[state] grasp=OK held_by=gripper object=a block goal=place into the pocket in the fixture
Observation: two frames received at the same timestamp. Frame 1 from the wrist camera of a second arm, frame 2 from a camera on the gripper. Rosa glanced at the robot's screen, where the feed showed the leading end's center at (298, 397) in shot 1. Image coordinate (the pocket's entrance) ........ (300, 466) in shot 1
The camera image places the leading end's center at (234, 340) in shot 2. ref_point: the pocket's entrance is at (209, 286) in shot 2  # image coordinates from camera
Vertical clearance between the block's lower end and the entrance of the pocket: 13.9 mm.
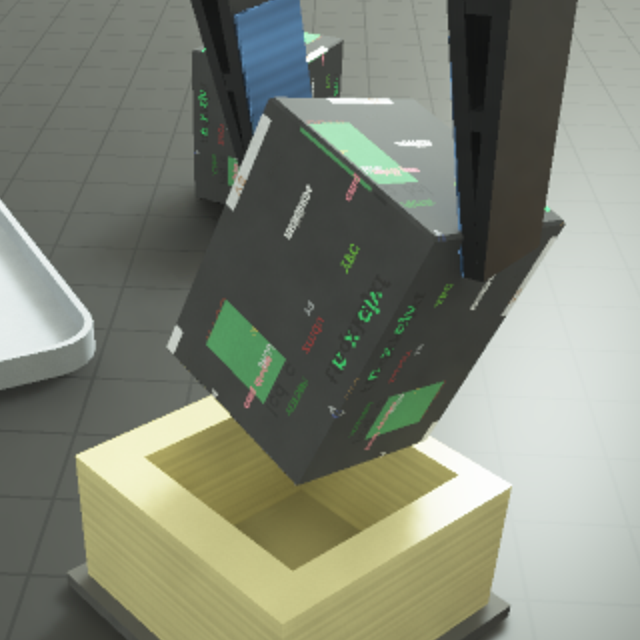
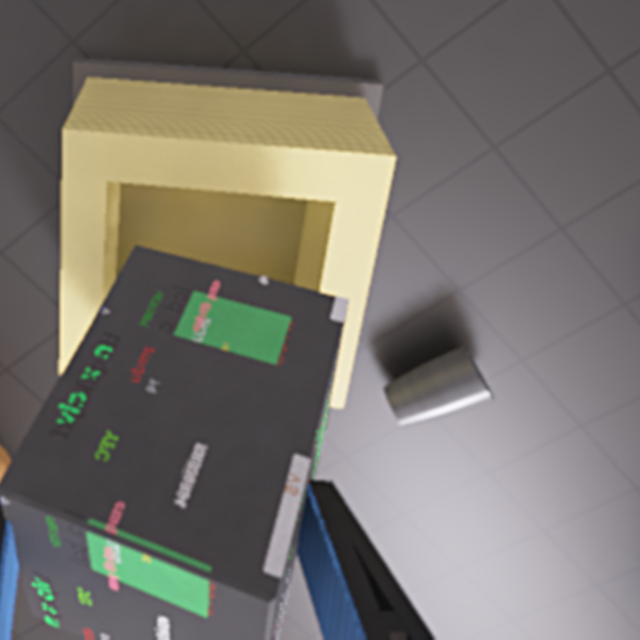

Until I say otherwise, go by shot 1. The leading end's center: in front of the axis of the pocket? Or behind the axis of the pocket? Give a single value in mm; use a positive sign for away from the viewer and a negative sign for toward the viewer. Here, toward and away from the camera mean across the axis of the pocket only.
7.2
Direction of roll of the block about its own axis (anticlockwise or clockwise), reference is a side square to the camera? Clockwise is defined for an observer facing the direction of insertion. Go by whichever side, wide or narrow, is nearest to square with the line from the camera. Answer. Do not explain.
Clockwise
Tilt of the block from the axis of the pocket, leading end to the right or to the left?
Left
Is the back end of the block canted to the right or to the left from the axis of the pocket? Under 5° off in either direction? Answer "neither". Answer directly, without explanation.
Right
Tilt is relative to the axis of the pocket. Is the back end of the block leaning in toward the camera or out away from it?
toward
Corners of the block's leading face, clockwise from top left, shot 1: (169, 351), (301, 325), (420, 441), (295, 485)
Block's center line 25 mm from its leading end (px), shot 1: (345, 309)
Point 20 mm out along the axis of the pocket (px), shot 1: (304, 392)
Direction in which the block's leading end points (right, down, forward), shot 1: [-0.37, 0.68, 0.63]
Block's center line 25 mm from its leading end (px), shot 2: (199, 432)
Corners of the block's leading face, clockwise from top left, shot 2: (139, 245), (346, 297), (323, 428), (146, 372)
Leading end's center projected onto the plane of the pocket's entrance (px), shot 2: (233, 303)
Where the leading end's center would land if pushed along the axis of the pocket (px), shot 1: (296, 447)
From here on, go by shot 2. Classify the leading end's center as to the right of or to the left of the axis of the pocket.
Right
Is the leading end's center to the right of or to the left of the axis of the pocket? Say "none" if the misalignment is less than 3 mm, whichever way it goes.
Right
